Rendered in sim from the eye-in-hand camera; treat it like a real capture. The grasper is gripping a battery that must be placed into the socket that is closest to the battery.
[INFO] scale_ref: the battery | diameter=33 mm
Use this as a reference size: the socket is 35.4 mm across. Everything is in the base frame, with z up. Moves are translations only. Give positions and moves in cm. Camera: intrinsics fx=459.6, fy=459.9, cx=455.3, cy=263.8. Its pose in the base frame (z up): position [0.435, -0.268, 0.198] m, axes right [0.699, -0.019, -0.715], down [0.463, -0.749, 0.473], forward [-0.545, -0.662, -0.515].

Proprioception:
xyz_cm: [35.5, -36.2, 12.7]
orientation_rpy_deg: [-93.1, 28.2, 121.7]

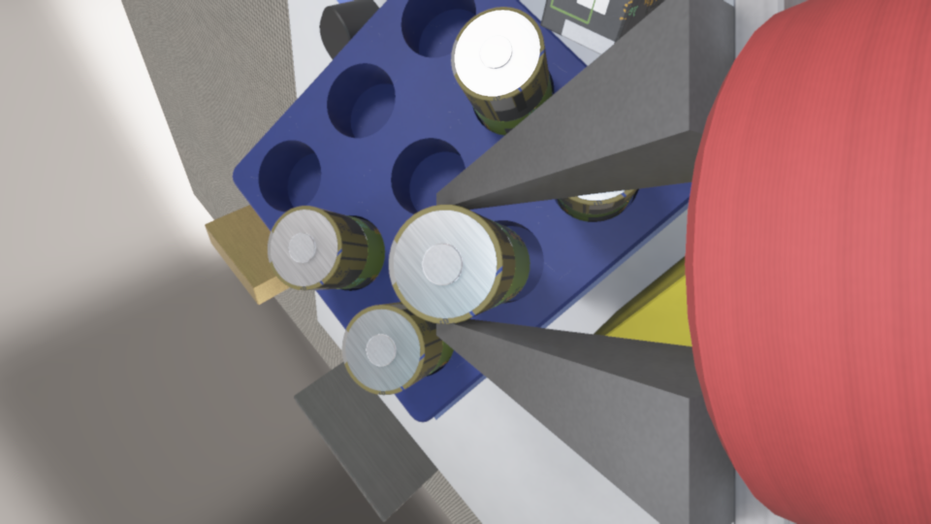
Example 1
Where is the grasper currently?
[35.5, -36.2, 12.7]
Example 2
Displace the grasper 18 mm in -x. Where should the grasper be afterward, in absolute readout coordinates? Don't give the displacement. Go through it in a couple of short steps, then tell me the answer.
Now at [35.5, -36.2, 12.7]
Move by [-1.8, 0.0, 0.0]
x: 35.5 - 1.8 = 33.7
y: -36.2 + 0.0 = -36.2
z: 12.7 + 0.0 = 12.7
Answer: [33.7, -36.2, 12.7]
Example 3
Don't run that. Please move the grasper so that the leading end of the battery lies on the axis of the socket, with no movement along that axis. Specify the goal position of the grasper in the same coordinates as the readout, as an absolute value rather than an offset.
[35.7, -36.0, 12.5]
